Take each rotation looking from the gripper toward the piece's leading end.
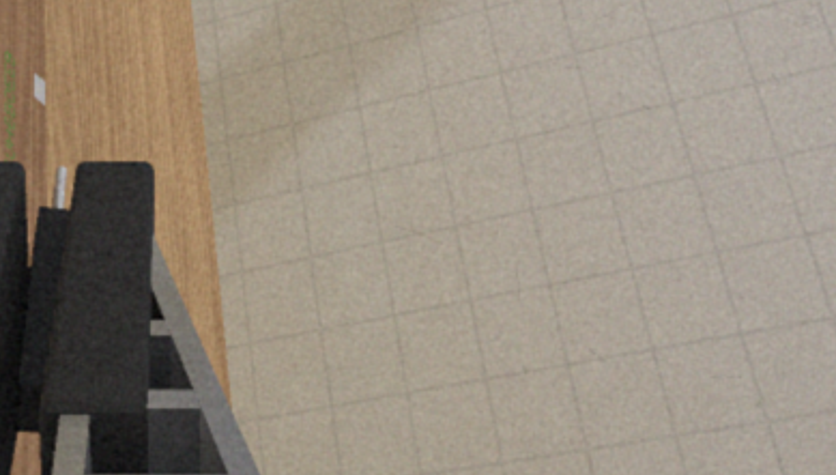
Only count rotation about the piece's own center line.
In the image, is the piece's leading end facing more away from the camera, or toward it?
away
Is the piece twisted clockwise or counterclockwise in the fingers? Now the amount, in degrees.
clockwise, 9°
